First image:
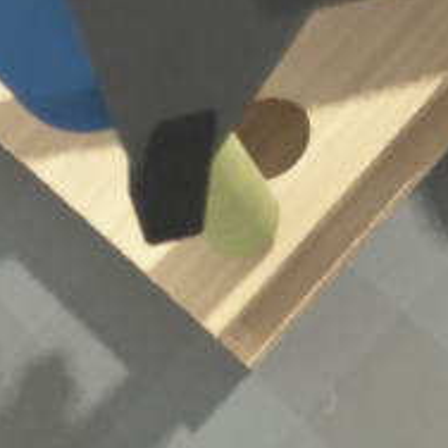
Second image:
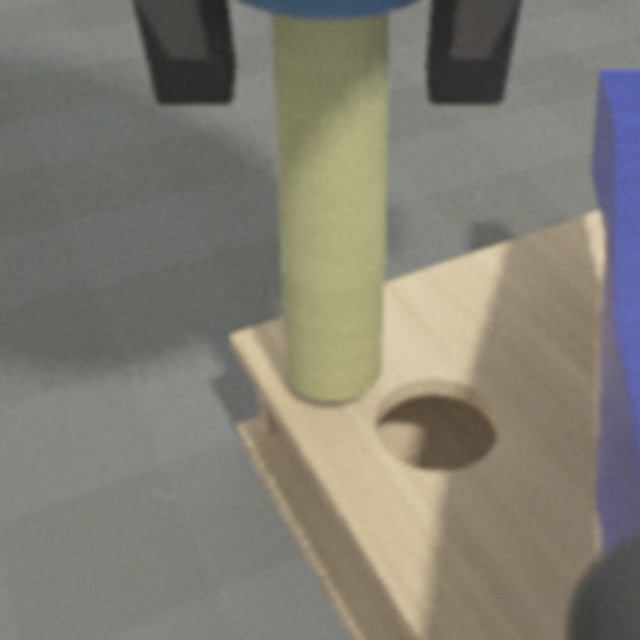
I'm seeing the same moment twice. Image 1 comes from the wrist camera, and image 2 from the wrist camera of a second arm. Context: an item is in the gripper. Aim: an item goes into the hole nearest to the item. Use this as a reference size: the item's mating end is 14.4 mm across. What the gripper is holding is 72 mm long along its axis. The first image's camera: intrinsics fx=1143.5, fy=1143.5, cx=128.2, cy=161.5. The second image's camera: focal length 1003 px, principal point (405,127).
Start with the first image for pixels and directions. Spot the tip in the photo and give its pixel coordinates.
(239,217)
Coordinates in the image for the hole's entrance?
(260,135)
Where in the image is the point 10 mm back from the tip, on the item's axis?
(222,195)
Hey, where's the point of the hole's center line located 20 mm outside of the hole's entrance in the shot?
(228,83)
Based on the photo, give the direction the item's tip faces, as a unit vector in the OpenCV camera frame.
[0.36, 0.40, 0.84]
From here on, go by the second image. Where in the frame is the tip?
(334,366)
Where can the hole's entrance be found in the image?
(436,422)
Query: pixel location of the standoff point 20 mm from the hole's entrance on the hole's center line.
(443,314)
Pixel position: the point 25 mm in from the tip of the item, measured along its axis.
(332,228)
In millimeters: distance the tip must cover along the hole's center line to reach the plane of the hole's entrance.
3.3 mm
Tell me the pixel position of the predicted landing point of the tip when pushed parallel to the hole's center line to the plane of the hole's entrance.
(334,382)
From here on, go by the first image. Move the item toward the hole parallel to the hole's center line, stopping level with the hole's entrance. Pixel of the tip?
(244,224)
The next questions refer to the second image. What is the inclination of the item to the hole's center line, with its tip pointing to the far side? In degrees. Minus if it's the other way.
0
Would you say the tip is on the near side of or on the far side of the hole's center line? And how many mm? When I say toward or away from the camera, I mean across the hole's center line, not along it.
far side, 7.7 mm
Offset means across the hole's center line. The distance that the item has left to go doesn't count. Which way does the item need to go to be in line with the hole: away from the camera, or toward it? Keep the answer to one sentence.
It needs to go toward the camera.
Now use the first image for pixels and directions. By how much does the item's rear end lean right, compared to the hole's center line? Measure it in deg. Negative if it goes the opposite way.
0
